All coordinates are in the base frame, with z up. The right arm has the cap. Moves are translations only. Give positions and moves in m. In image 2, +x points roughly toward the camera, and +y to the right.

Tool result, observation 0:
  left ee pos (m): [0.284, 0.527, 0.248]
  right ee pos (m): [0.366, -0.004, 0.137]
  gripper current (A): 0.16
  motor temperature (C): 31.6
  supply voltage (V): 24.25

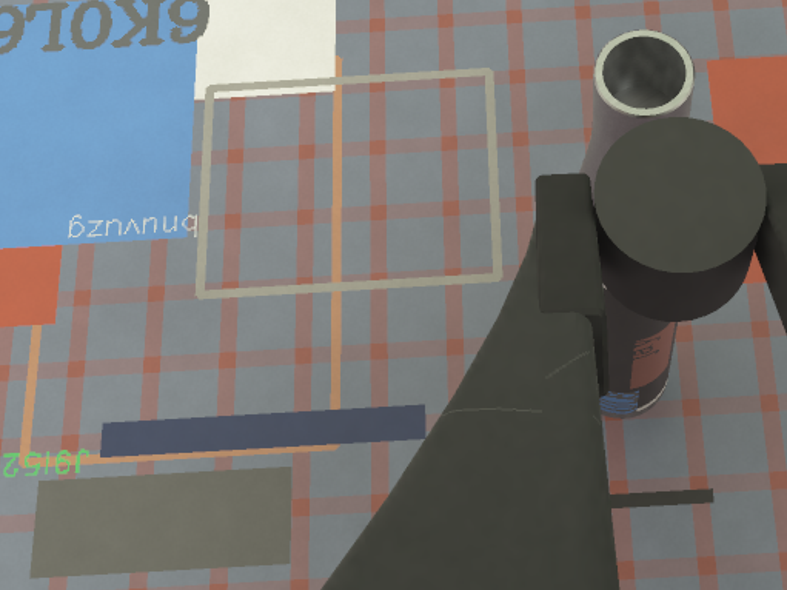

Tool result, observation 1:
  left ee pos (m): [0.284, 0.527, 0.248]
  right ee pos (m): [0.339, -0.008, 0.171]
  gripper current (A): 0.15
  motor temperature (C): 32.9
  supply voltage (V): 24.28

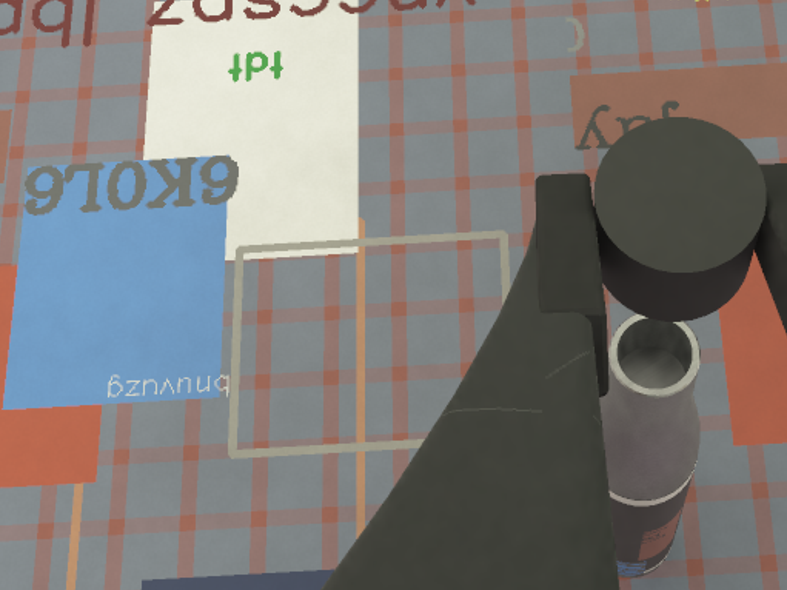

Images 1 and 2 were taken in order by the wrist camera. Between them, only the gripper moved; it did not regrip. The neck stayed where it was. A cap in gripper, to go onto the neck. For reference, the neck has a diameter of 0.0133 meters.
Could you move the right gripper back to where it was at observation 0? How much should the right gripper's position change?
[0.027, 0.004, -0.034]
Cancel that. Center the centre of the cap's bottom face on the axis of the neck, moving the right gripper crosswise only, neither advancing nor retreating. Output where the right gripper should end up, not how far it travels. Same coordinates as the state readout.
[0.338, -0.008, 0.171]
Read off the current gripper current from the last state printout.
0.15 A
